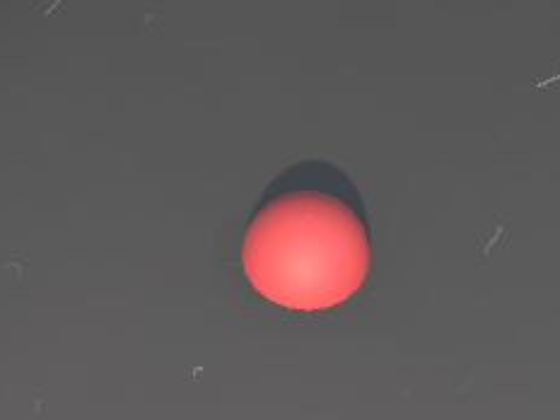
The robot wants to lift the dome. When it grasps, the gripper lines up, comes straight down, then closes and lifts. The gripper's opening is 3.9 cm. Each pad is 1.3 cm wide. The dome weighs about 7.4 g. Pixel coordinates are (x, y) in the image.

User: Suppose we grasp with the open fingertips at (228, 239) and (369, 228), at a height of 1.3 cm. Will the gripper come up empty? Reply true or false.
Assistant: true
